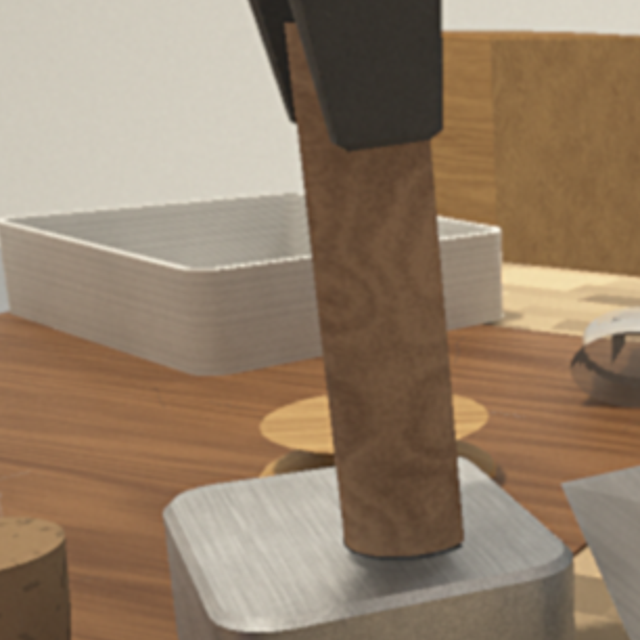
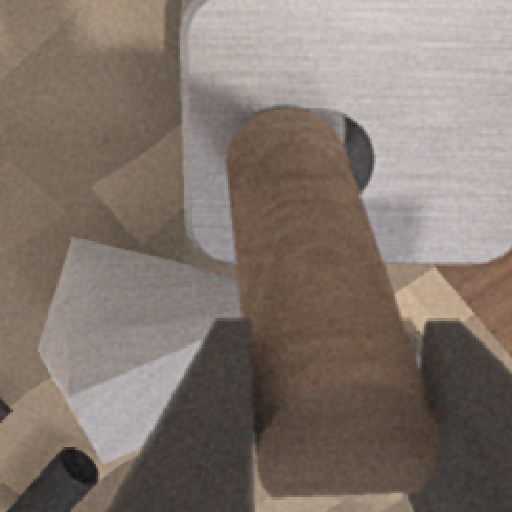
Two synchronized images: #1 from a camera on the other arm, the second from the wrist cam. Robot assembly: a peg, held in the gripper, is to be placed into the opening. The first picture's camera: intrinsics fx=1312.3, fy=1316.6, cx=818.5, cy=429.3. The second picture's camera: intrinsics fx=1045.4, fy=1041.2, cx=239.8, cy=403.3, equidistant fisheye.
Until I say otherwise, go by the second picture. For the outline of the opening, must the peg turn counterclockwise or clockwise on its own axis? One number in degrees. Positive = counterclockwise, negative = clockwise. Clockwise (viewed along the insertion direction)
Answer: 0.1

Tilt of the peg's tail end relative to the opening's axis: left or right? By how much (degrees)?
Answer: Right, 1.8°

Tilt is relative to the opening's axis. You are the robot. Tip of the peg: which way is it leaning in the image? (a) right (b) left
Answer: b

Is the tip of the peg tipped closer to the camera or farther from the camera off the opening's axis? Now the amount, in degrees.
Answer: Farther, 1.4°

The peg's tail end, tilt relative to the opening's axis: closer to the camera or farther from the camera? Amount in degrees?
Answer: Closer, 1.4°

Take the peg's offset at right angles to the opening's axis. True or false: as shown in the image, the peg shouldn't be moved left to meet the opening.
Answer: True

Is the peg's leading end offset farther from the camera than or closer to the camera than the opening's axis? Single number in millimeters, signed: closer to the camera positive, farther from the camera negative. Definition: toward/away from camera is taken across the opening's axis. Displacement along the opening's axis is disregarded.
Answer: 2.4

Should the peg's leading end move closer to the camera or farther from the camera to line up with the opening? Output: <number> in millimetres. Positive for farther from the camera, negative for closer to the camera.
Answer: 2.4
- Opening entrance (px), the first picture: (410, 535)
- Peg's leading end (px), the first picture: (411, 531)
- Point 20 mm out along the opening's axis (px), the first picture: (404, 429)
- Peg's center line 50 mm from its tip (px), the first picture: (384, 247)
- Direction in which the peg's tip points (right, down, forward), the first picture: [0.00, 0.96, 0.29]
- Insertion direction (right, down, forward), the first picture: [-0.04, 0.95, 0.30]
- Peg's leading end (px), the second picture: (285, 163)
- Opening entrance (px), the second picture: (315, 162)
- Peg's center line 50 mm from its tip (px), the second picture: (316, 302)
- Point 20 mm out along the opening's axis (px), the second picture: (325, 212)
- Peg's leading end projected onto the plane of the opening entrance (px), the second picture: (284, 156)
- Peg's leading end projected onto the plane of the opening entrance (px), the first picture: (412, 547)
